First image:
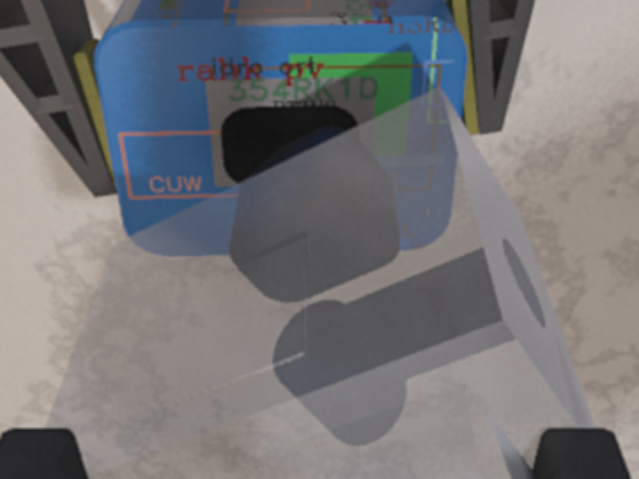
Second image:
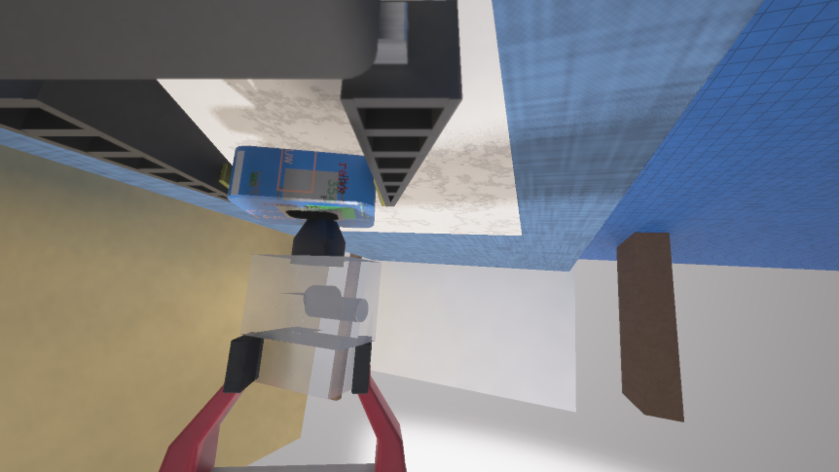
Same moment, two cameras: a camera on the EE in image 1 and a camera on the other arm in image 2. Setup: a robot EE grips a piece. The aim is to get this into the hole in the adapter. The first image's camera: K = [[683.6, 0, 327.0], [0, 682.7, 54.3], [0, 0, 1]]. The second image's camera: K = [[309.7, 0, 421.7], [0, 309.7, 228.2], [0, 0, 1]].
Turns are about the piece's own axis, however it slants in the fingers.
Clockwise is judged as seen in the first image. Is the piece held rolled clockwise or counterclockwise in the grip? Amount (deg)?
counterclockwise, 31°

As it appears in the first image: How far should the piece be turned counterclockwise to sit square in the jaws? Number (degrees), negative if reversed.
-31

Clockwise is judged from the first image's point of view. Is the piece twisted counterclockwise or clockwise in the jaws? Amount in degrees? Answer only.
counterclockwise, 31°
